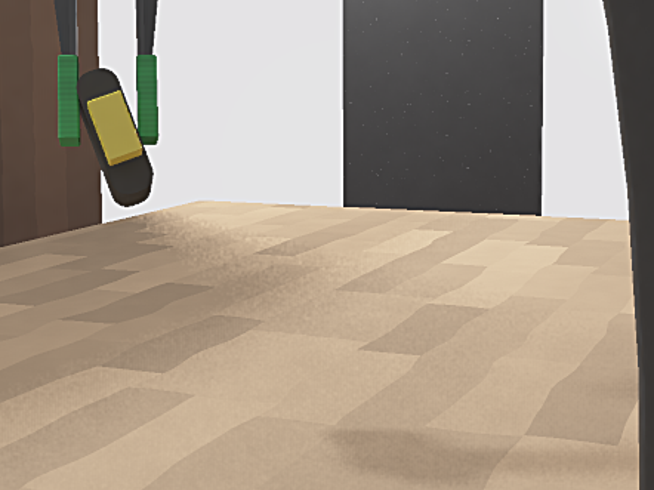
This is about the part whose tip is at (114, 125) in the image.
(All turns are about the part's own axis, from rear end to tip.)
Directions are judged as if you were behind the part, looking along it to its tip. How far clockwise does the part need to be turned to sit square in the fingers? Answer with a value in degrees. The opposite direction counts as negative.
-19.1

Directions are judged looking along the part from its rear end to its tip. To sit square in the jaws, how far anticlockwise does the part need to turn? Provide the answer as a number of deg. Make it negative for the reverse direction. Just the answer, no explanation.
19.1

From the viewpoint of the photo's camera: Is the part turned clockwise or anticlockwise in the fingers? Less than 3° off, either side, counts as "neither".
anticlockwise

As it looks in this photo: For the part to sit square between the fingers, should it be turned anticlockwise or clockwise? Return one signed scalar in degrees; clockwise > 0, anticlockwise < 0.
19.1
